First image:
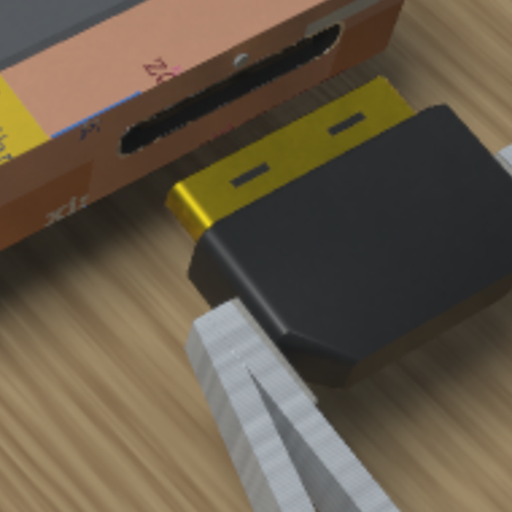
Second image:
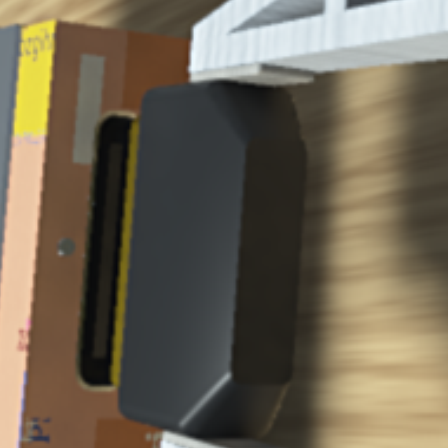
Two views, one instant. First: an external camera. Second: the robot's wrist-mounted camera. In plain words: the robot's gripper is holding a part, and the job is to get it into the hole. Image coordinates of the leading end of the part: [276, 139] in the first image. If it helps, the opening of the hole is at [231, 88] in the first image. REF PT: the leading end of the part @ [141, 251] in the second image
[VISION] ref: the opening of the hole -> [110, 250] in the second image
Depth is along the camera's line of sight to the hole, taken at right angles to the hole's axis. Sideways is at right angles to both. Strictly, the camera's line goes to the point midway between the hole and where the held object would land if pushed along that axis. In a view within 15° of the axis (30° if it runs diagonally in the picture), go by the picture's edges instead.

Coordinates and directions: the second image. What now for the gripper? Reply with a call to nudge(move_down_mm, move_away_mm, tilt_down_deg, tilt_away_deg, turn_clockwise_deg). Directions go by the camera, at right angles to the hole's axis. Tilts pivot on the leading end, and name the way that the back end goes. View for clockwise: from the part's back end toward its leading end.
nudge(0.1, 0.1, 0, 0, 0)

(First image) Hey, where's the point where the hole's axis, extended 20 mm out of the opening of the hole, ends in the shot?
[339, 217]

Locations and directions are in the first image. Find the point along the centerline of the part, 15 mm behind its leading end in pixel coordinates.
[358, 238]

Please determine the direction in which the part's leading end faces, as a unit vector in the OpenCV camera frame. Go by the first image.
[-0.53, -0.73, 0.43]

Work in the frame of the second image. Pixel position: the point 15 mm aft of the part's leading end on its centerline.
[205, 256]

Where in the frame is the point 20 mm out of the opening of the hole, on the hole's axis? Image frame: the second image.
[190, 256]

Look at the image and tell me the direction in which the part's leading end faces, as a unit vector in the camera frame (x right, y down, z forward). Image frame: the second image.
[-0.51, 0.05, 0.86]

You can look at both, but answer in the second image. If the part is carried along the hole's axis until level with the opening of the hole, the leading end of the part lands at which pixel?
[110, 248]

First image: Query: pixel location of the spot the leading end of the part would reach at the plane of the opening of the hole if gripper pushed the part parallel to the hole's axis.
[233, 87]
